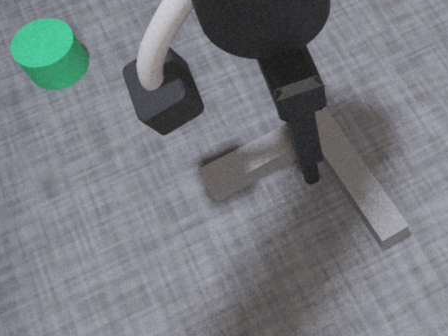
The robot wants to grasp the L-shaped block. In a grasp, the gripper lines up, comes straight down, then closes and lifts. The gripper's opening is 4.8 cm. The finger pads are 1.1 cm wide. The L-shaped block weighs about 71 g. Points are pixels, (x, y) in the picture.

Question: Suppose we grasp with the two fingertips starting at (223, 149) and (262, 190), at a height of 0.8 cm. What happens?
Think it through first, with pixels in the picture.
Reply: Way in: clear.
The fingers overlap it by 1.0 cm from their tips.
Width at the pads: 2.2 cm
Once gripped, the pads press on it about 10° from head-on.
Weight: about 71 g
Center of mass: (313, 168), 5.3 cm horizontally from the middle of where it's gripped
The pads can hold that.
Answer: It's held firmly, and lifts cleanly.
